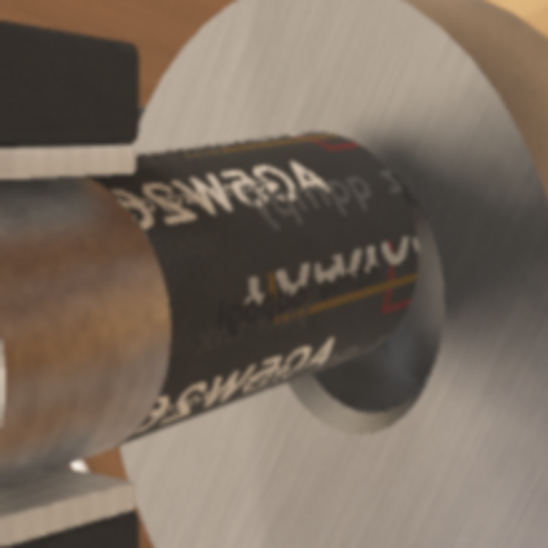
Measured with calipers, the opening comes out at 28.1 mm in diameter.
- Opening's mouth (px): x=347, y=293
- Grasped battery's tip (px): x=325, y=245
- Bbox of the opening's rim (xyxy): [272, 171, 431, 416]
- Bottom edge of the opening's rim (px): x=359, y=416
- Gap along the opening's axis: 2.8 mm
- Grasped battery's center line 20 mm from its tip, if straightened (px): x=155, y=262
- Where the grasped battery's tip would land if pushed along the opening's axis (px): x=346, y=243
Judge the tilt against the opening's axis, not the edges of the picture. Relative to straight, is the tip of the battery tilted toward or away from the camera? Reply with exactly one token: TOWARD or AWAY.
AWAY
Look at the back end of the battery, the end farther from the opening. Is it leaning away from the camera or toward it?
Toward it
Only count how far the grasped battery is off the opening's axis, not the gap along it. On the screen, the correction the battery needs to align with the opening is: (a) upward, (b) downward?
(b) downward
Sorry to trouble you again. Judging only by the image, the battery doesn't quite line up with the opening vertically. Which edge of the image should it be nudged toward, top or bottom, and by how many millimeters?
Bottom, 5.8 mm
